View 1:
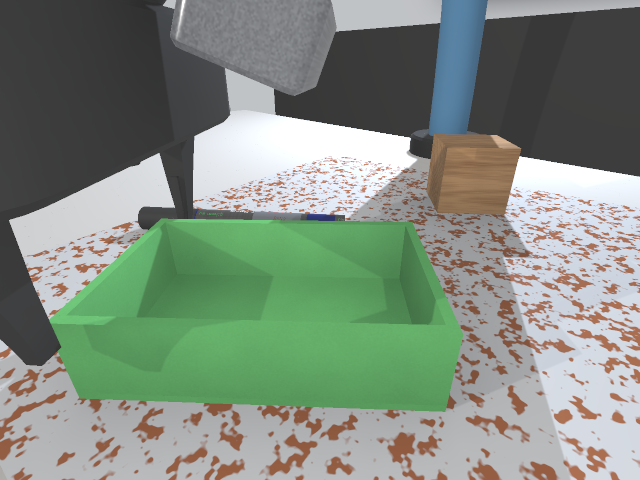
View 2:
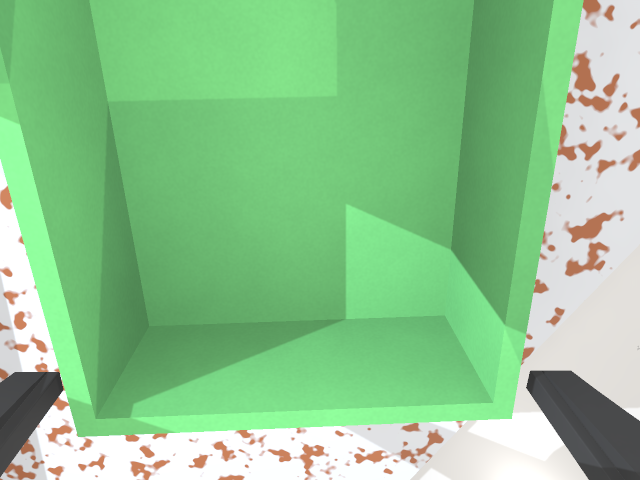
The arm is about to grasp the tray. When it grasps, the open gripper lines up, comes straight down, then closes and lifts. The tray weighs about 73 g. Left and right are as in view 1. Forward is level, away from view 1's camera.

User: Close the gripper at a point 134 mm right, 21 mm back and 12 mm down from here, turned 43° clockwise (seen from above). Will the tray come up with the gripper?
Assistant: No
